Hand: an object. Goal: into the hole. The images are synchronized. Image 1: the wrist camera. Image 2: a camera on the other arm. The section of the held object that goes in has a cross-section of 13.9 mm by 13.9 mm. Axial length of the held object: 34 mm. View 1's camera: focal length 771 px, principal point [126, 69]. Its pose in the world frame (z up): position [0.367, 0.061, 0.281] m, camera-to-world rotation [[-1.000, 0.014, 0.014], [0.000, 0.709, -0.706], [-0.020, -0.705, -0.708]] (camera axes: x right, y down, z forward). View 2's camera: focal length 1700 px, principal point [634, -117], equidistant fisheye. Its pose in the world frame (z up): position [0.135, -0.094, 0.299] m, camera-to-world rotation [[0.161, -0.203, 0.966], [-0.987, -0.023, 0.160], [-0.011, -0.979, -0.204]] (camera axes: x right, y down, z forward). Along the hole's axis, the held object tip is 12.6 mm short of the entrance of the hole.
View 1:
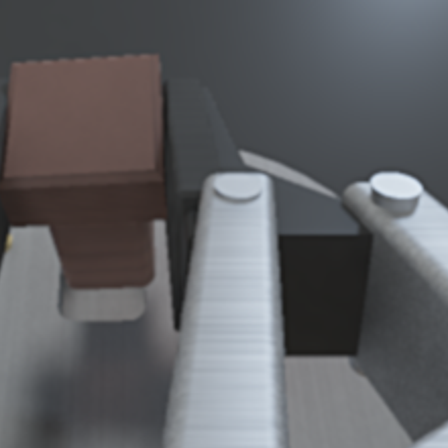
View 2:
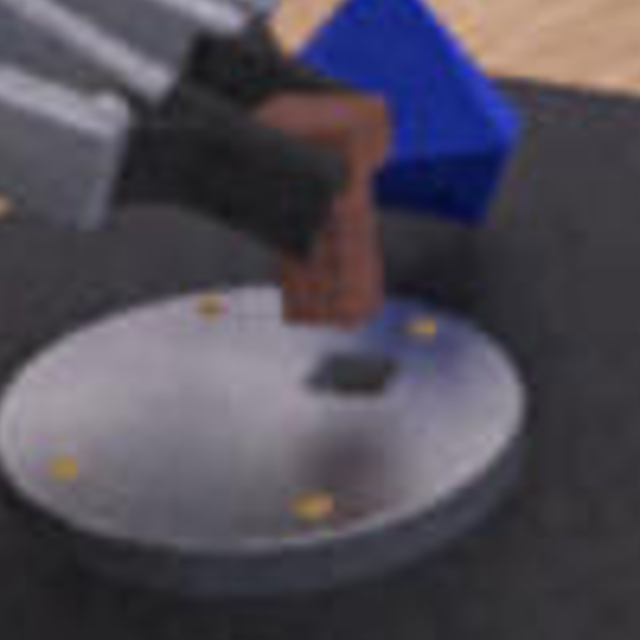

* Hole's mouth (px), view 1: [101, 280]
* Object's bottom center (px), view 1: [110, 247]
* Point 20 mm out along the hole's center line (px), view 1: [96, 212]
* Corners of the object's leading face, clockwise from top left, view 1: [68, 210], [154, 206], [156, 287], [64, 291]
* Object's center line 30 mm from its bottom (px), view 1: [85, 134]
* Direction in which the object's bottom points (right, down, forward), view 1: [0.09, 0.65, 0.75]
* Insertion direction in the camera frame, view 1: [0.02, 0.71, 0.71]
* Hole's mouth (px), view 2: [351, 374]
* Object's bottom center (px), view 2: [333, 311]
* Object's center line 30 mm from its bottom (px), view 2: [312, 135]
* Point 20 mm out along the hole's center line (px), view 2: [342, 266]
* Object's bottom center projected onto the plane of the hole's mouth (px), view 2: [339, 379]
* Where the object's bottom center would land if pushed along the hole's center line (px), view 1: [113, 288]
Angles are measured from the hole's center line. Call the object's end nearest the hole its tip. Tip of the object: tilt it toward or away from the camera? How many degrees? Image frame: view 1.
Toward, 4°
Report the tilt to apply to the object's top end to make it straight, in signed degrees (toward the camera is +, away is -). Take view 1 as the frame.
-4°
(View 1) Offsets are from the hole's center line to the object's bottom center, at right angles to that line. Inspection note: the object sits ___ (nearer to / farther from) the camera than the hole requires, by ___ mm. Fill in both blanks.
Nearer to, 2 mm
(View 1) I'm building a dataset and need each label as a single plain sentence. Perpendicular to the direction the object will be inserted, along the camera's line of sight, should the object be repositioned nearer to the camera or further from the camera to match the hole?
It should be repositioned further from the camera.
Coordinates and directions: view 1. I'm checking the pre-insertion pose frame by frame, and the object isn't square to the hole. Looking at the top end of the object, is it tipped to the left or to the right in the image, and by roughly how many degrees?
To the left, about 4°
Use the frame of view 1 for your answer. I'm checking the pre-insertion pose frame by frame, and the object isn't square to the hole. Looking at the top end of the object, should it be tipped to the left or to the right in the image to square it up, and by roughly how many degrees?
To the right, about 4°
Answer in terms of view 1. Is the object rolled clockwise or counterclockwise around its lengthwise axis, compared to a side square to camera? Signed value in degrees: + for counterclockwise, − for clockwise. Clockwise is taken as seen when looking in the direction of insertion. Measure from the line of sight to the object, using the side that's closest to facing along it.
-12
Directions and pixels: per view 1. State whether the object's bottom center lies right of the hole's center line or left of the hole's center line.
Right
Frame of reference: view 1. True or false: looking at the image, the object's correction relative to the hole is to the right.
False
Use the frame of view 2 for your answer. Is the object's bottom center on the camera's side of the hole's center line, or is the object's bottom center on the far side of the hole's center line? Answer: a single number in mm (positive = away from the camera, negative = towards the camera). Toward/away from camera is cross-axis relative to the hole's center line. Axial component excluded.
-1
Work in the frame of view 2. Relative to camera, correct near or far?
Far
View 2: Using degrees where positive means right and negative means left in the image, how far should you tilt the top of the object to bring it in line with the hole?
2°
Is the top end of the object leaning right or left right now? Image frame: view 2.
Left
